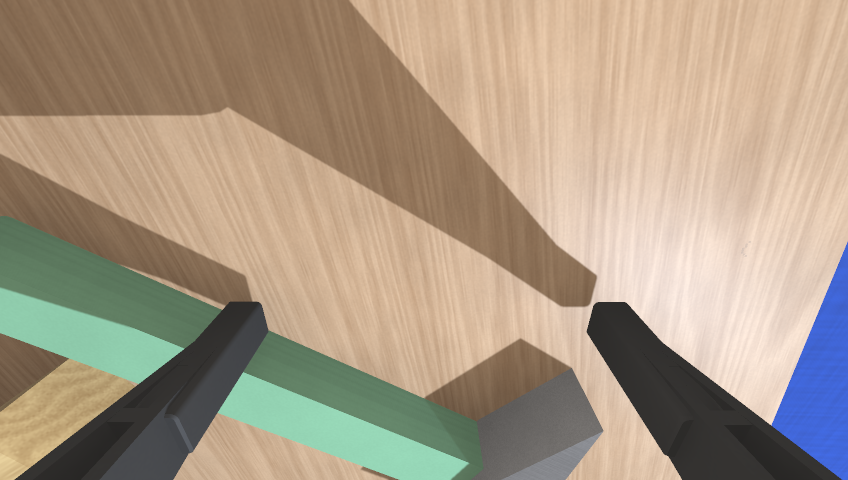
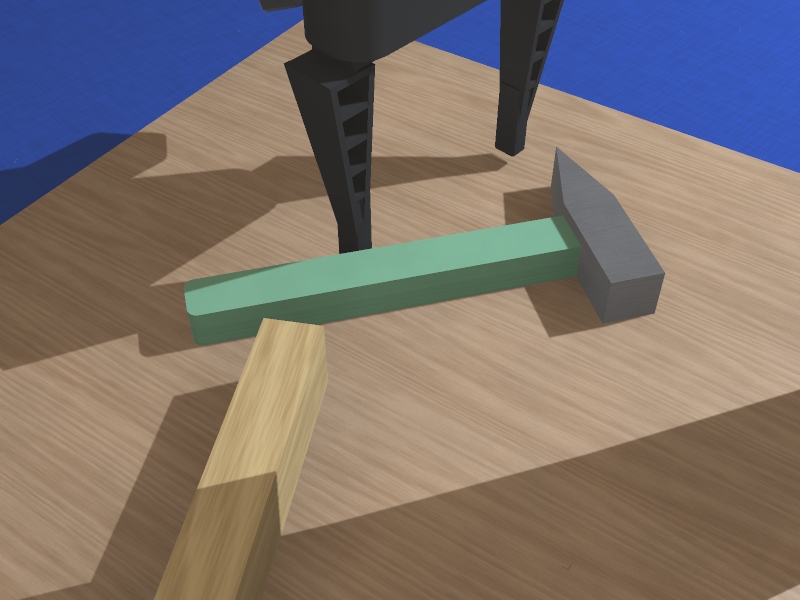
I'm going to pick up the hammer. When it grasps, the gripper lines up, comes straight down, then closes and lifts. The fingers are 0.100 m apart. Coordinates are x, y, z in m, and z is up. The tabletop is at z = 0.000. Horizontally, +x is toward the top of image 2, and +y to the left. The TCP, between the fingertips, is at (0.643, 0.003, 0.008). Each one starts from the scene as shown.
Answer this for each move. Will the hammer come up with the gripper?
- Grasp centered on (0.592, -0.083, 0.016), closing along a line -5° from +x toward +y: No
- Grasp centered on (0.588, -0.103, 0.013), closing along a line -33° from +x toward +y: No
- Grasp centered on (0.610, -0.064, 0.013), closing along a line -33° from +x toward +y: Yes
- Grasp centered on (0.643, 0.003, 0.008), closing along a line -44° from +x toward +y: No
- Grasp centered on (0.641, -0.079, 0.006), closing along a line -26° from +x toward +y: No
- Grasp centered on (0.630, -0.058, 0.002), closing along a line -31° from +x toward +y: No
